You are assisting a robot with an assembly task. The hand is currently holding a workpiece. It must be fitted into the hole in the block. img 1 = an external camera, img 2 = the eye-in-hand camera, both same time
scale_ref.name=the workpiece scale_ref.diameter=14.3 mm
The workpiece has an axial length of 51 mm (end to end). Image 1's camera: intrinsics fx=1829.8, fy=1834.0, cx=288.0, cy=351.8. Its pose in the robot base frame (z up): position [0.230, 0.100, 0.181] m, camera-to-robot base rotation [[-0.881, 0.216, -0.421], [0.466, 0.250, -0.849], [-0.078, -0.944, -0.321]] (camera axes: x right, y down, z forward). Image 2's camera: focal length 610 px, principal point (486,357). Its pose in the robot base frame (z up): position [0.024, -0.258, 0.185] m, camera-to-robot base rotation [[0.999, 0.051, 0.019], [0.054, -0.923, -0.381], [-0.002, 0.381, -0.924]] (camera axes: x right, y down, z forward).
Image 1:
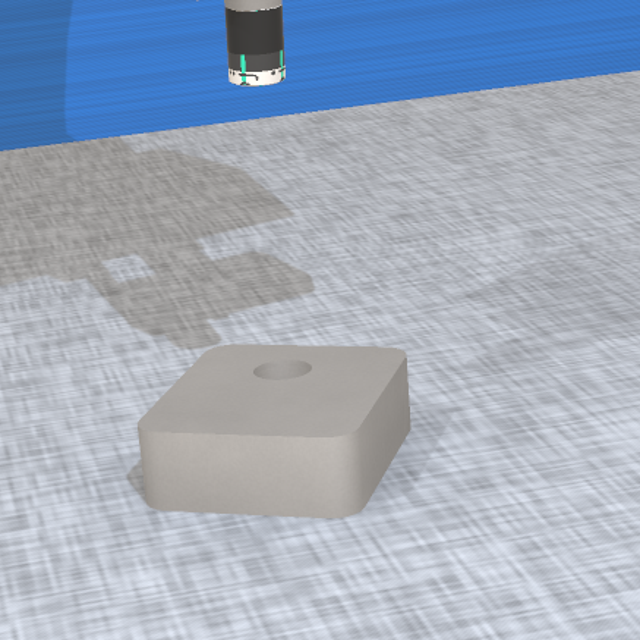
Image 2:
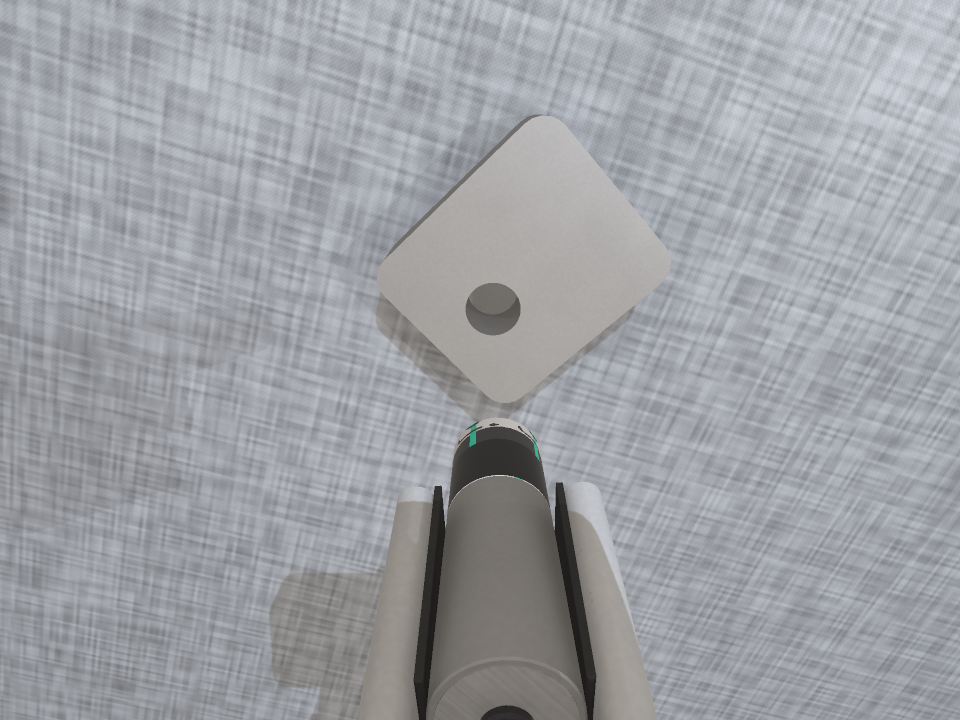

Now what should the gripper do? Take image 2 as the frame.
Swing the workpiece's rear end 3.9° farther from the camera, pivoting on its leading end. Then slide it straight in.
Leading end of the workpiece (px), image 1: (257,80)
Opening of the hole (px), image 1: (282,369)
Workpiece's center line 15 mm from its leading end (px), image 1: (254,20)
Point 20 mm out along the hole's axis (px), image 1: (276,297)
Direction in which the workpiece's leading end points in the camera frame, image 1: [0.05, 0.92, 0.38]
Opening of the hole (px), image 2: (493,309)
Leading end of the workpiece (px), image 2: (496,456)
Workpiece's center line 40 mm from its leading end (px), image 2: (503,638)
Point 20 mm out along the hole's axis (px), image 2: (493,334)
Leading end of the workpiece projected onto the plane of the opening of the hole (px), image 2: (493,311)
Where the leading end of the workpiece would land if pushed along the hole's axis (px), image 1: (281,369)
